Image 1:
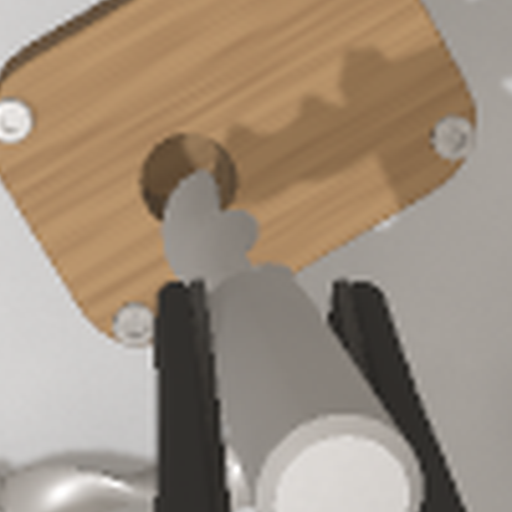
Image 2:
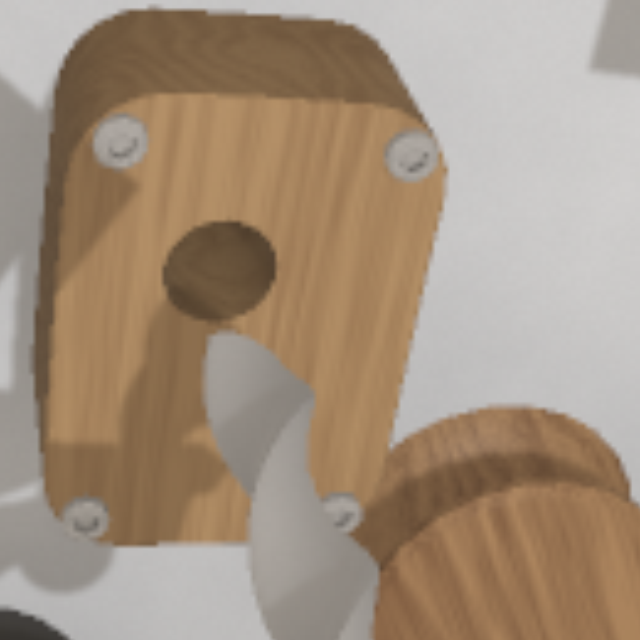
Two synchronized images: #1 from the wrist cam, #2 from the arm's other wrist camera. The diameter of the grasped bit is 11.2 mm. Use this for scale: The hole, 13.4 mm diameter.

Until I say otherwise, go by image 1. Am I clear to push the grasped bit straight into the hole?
Yes. It's lined up and straight, so push it straight in.
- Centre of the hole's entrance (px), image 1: x=188, y=181
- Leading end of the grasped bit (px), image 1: x=198, y=214
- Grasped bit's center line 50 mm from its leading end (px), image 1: x=246, y=309
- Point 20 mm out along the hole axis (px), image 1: x=203, y=208
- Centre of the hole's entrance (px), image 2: x=219, y=271
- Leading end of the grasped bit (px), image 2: x=248, y=363
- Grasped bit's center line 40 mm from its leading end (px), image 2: x=324, y=606
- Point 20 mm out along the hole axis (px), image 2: x=245, y=361
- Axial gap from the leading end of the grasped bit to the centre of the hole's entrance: 21.7 mm
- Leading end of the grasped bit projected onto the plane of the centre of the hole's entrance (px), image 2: x=221, y=265
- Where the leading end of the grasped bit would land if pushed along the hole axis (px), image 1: x=183, y=184
